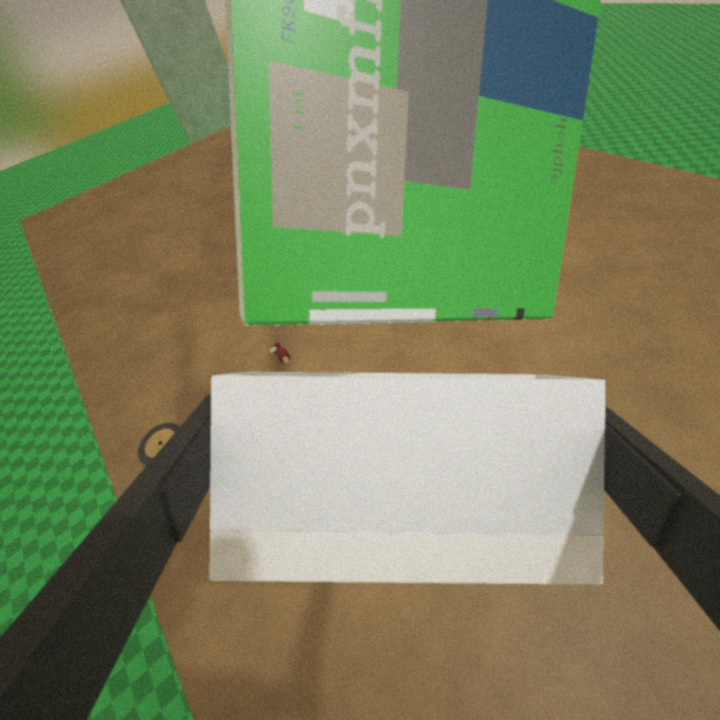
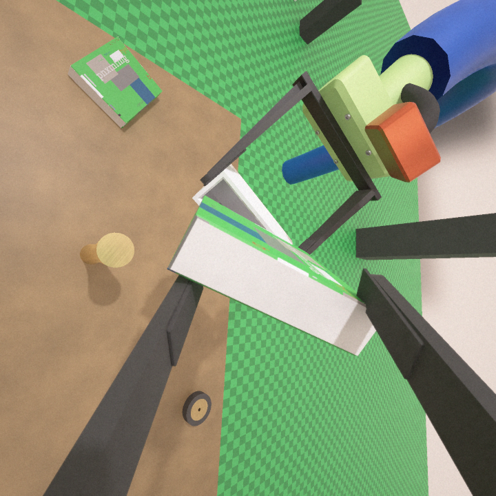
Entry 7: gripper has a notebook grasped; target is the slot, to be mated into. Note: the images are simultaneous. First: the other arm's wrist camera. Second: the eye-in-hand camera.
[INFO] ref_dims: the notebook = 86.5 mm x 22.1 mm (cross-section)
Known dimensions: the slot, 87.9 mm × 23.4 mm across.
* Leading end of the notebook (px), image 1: [403, 317]
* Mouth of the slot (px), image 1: [401, 375]
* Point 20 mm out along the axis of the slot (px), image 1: [402, 306]
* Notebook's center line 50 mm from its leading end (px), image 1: [415, 116]
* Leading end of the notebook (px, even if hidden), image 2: [250, 237]
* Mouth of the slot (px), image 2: [248, 232]
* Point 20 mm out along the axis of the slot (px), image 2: [247, 242]
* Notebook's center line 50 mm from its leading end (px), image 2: [263, 258]
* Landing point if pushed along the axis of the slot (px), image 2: [251, 230]
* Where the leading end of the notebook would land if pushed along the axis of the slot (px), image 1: [403, 375]

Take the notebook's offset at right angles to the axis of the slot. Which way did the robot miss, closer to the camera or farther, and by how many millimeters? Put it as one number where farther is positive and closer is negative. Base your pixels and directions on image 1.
-3.1 mm

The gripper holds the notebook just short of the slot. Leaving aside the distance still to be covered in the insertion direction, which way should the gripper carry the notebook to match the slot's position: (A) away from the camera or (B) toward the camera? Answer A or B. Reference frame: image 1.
A

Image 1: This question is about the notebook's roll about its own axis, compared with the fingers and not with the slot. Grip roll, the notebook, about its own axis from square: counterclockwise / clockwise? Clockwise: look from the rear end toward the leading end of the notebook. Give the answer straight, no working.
Clockwise

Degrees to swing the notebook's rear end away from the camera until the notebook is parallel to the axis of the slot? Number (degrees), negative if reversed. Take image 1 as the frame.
+13

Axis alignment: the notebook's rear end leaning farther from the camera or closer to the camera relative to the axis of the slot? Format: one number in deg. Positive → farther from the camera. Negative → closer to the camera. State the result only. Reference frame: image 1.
-13

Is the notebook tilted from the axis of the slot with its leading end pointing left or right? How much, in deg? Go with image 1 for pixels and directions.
Left, 3°

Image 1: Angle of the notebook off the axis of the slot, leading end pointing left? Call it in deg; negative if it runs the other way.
+3

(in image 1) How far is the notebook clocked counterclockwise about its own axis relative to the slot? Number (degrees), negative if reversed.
+21

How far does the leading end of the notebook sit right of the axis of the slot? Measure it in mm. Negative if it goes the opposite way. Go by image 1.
+0.6
